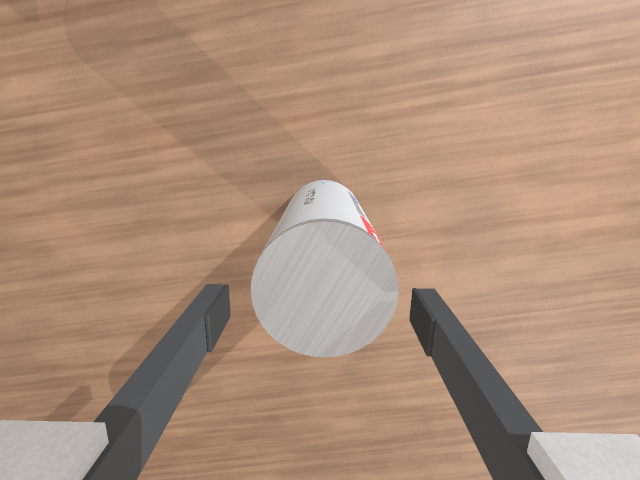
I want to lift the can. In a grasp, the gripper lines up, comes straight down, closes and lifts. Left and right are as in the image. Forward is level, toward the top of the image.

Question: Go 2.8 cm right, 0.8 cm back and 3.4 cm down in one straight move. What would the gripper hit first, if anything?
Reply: The can
